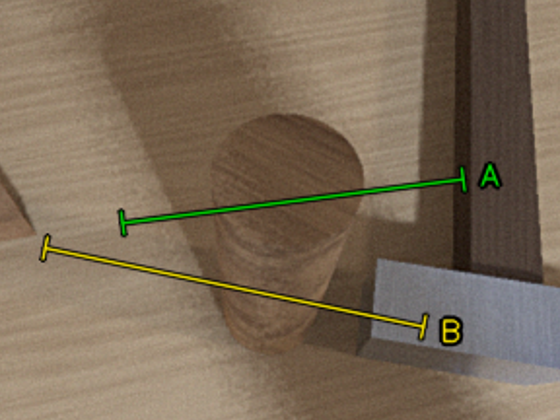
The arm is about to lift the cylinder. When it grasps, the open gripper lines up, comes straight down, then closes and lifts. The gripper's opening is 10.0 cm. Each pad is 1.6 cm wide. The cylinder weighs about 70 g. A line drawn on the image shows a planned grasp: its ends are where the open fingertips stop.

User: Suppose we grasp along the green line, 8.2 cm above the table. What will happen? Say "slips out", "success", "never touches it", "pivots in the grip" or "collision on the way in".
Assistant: success
